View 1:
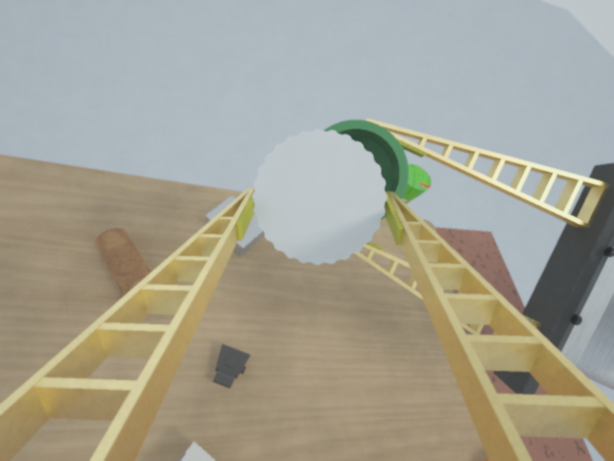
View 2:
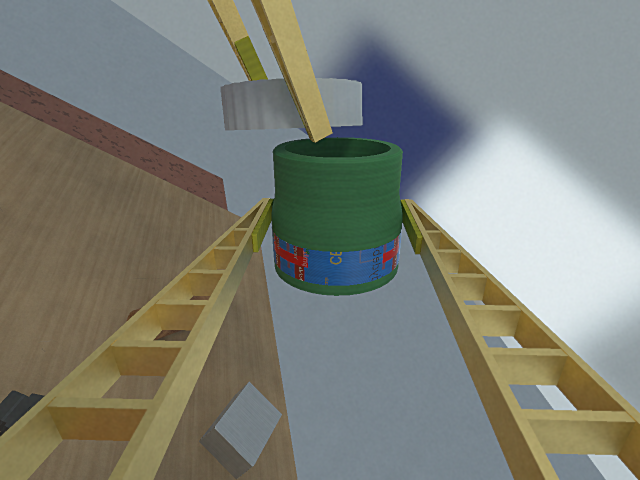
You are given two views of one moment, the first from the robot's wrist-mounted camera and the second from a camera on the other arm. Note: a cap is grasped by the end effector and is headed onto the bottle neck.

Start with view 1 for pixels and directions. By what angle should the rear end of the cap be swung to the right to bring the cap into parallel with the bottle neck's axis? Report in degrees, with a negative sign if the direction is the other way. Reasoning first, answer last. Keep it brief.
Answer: Leading end at [322, 198]
10 mm back along its center line: [319, 197]
If it were straight, that would be at [322, 198]
The difference has a component of 3.3 px to the left
At about 2.69 px/mm, that's 3.3 / 2.69 = 1.2 mm
Its rear end leans asin(1.2 / 10) = 7° that way, so its leading end points to the right
So: +7
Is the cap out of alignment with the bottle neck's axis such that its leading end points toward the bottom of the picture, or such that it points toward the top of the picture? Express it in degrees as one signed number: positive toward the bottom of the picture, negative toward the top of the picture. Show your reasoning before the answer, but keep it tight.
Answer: Leading end at [322, 198]
10 mm back along its center line: [319, 197]
If it were straight, that would be at [322, 198]
The difference has a component of 0.3 px toward the top of the picture
At about 2.69 px/mm, that's 0.3 / 2.69 = 0.1 mm
Its rear end leans asin(0.1 / 10) = 1° that way, so its leading end points toward the bottom of the picture
So: +1
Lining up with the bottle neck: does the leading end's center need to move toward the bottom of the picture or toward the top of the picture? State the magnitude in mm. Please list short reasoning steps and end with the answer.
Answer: Leading end at [322, 198], bottle neck at [355, 173]
Gap along the axis ≈ 5.3 mm
Pushed straight on, it lands at [321, 199]
Its miss has a component of 26.1 px toward the bottom of the picture
Scale that way ≈ 2.41 px/mm
Offset = 26.1 / 2.41 = 10.8 mm
So: up, 10.8 mm
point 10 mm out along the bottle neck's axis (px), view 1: [358, 170]
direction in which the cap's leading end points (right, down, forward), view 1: [0.14, -0.03, 0.99]
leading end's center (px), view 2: [294, 127]
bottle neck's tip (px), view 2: [337, 146]
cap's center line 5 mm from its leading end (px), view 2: [293, 113]
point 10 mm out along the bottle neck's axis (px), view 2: [337, 116]
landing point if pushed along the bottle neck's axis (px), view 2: [295, 142]
